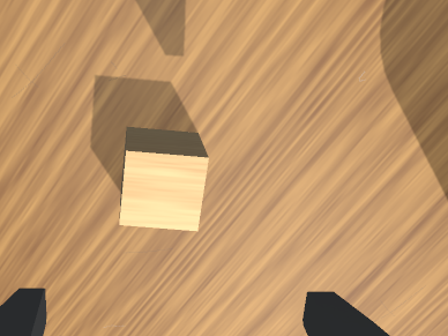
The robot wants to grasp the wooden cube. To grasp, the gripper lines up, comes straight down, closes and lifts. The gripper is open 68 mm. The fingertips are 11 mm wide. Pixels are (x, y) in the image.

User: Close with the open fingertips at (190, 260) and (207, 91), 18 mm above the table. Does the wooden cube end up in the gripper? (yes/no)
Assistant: yes
